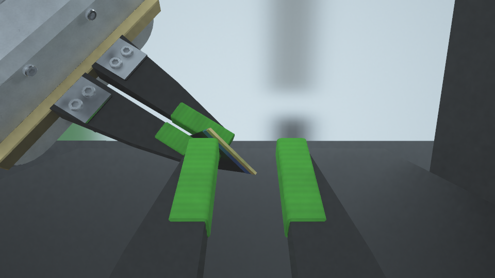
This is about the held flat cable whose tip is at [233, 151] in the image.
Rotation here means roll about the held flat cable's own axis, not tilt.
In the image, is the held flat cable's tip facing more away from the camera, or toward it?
Toward

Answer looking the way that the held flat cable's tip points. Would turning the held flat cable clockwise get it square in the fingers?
Yes

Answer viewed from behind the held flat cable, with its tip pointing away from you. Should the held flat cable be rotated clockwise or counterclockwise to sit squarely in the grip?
Clockwise

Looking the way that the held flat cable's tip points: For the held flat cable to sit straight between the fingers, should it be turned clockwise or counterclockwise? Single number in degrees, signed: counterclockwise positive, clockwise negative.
-7
